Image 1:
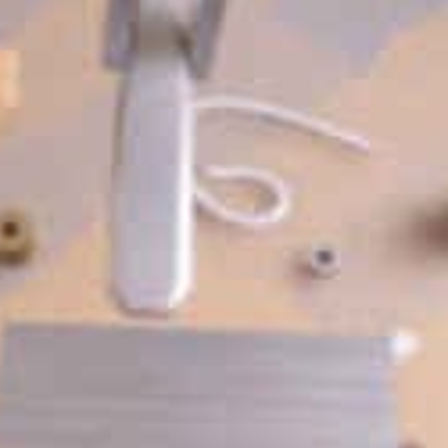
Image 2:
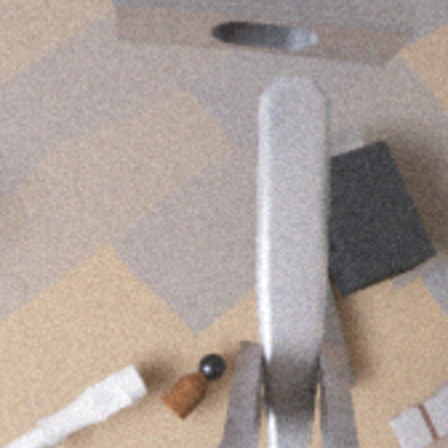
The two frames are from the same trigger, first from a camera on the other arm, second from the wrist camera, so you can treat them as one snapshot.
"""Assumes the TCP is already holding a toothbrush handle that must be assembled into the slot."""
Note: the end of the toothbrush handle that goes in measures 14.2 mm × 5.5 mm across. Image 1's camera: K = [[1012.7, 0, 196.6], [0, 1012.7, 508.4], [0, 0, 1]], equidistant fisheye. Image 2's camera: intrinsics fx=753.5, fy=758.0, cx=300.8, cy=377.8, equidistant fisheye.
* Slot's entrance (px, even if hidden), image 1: (190, 356)
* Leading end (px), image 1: (148, 314)
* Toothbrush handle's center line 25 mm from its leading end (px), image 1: (151, 190)
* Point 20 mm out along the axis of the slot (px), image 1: (194, 248)
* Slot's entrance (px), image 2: (264, 36)
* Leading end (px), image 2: (295, 80)
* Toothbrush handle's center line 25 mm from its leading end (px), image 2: (293, 201)
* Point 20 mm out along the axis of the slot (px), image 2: (258, 130)
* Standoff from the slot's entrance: 8 mm
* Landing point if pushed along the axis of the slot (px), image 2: (296, 43)
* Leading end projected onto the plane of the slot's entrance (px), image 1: (145, 360)

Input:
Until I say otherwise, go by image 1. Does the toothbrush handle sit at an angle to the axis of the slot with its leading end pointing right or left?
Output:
Right

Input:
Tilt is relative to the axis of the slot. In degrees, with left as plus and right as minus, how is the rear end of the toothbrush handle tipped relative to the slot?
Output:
+1.8°

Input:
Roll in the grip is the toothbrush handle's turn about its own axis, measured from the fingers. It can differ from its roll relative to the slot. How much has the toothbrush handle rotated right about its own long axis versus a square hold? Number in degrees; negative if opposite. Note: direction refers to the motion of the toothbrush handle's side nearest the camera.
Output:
-10.0

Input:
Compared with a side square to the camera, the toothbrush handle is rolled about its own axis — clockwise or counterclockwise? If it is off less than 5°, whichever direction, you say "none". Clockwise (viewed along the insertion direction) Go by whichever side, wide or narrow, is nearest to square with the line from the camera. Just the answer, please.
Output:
none

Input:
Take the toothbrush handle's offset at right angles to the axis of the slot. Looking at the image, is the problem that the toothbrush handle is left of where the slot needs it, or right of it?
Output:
It's left of it.

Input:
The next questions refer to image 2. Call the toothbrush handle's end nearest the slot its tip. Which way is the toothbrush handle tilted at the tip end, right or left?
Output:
Left

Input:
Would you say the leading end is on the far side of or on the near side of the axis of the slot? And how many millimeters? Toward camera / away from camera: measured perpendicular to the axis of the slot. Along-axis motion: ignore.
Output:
3 mm to the far side

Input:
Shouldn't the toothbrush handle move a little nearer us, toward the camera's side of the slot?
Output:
Yes
